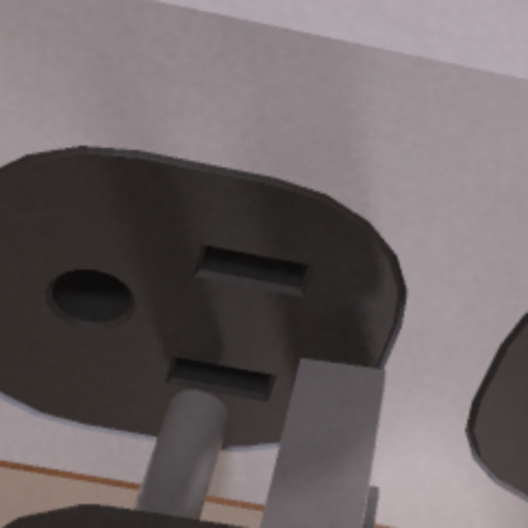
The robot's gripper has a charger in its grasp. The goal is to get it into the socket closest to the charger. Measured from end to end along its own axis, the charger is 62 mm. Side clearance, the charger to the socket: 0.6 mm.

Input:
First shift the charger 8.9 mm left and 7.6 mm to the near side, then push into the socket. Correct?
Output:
No. Swing the charger's rear end 8° right and 5° to the far side, pivoting on its tip. Roll it 13° clockwise, as seen from its rear end. Then make that move, and slide it straight in.
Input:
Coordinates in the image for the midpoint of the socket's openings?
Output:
(168, 314)
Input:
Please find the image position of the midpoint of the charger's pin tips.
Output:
(275, 418)
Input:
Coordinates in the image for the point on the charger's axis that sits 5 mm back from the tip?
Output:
(262, 471)
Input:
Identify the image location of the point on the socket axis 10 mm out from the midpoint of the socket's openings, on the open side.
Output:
(149, 431)
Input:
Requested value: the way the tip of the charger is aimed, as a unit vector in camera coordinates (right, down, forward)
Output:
[0.17, -0.49, 0.85]
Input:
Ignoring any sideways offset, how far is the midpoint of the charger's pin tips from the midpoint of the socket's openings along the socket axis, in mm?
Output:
2.4 mm
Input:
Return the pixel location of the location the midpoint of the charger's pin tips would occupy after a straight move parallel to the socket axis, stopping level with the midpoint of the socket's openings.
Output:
(277, 391)
